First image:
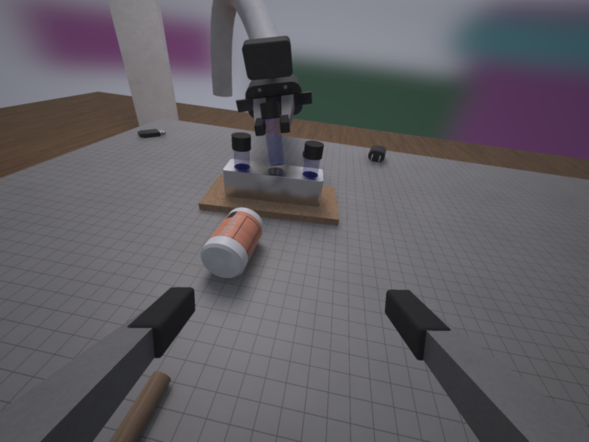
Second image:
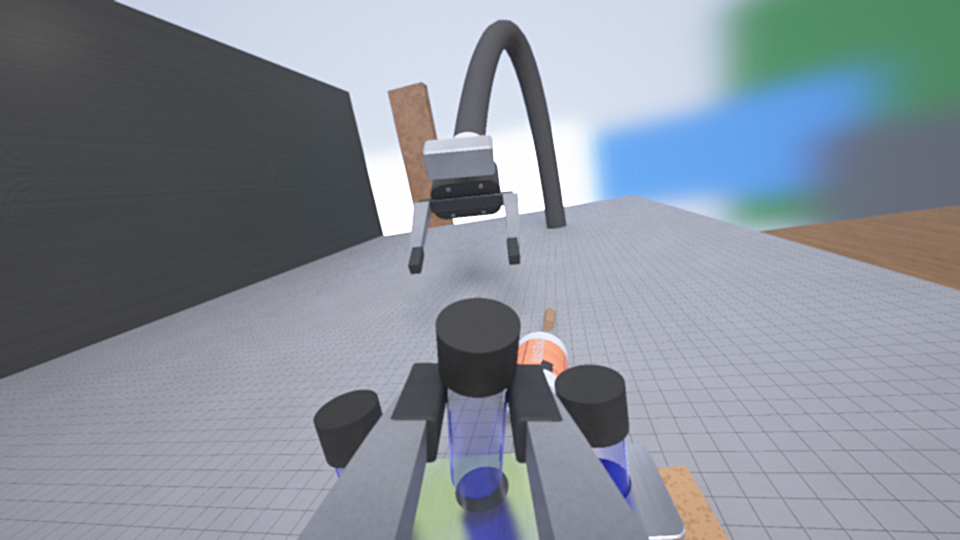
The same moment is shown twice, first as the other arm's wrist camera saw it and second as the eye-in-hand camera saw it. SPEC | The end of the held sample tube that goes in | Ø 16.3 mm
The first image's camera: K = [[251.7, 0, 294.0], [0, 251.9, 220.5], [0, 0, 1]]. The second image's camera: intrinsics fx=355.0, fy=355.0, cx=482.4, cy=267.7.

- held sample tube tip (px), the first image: (277, 164)
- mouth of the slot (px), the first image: (276, 170)
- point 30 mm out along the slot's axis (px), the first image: (277, 143)
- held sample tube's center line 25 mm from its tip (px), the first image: (274, 140)
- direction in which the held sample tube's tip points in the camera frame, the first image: [0.11, 0.95, 0.31]
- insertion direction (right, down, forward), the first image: [-0.09, 0.81, 0.57]
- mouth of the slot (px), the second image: (481, 487)
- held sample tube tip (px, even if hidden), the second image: (476, 472)
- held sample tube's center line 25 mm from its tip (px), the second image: (476, 422)
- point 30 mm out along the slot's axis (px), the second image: (464, 406)
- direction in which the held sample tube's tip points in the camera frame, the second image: [-0.02, 0.86, 0.51]
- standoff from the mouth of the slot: 6.4 mm
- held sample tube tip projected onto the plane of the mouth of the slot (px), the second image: (479, 489)
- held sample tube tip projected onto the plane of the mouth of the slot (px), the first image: (276, 170)
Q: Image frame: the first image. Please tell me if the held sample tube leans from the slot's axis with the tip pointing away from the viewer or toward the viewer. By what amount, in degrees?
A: 18 deg toward
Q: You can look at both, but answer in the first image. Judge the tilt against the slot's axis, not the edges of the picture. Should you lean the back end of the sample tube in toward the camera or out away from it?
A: toward
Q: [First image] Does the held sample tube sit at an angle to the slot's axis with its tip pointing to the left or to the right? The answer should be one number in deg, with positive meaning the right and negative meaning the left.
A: 11
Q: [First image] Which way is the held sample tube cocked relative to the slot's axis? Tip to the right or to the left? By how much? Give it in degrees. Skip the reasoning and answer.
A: 11 deg right
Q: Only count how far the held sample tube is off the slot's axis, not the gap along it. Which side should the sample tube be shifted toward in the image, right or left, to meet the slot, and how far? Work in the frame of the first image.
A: Left, 0.7 mm
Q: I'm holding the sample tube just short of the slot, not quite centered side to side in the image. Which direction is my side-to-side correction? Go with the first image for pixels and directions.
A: Leftward.
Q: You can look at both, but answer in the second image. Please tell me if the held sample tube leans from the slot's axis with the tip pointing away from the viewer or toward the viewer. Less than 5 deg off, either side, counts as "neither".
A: away
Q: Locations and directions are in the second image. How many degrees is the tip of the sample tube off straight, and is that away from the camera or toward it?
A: 19°, away from the camera
